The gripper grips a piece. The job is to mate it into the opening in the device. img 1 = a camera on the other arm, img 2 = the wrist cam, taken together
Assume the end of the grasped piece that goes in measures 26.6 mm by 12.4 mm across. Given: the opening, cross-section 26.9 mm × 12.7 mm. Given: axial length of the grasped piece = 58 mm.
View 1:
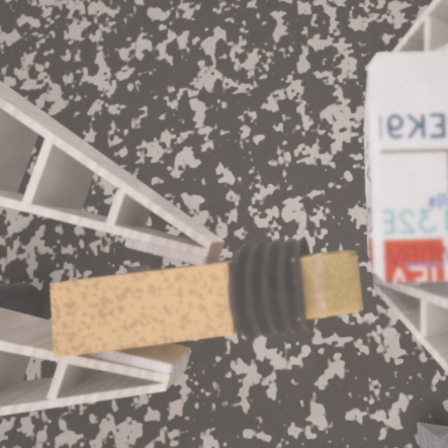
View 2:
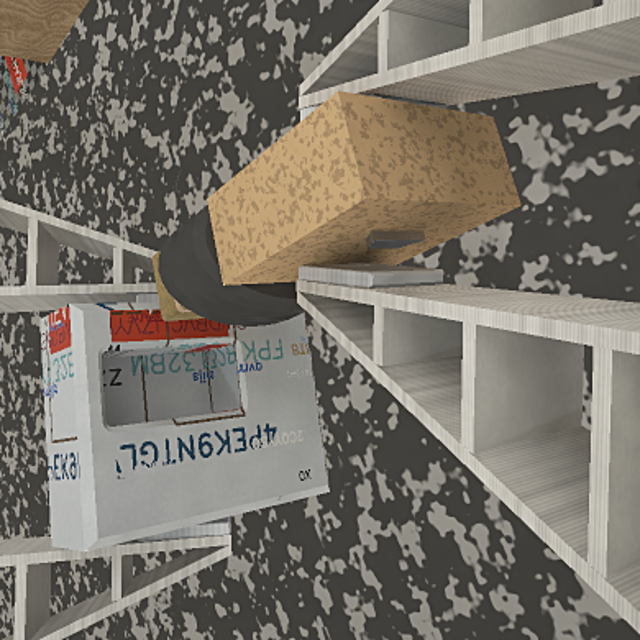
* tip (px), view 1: (357, 276)
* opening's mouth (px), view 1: (369, 201)
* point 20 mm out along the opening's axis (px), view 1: (274, 204)
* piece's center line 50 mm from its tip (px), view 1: (132, 304)
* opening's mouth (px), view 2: (177, 381)
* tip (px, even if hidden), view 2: (218, 286)
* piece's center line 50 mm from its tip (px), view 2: (396, 177)
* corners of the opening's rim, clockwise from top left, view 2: (103, 350), (236, 342), (244, 409), (108, 427)
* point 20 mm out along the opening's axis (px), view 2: (239, 366)
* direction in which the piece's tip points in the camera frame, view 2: [-0.57, 0.34, 0.75]
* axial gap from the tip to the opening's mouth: 3 mm
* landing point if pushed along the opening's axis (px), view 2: (210, 289)
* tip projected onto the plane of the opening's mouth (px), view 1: (370, 276)

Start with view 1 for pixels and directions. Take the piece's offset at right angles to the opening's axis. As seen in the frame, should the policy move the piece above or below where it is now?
Above

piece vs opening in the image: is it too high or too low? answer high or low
low

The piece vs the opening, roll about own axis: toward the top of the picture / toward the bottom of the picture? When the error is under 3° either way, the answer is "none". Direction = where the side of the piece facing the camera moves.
none

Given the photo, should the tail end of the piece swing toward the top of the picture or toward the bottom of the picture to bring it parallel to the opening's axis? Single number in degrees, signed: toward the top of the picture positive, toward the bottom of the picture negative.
5

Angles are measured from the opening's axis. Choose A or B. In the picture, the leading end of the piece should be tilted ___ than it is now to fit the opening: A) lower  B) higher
A

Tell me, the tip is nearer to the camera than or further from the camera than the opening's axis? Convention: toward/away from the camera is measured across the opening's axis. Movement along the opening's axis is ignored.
further

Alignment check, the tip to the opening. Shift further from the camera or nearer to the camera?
nearer

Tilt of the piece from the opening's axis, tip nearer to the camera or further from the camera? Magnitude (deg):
further, 2°

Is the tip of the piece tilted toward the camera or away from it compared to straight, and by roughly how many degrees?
Away from the camera, 2°

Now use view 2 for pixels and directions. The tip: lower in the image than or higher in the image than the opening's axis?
higher

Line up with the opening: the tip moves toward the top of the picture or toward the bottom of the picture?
down
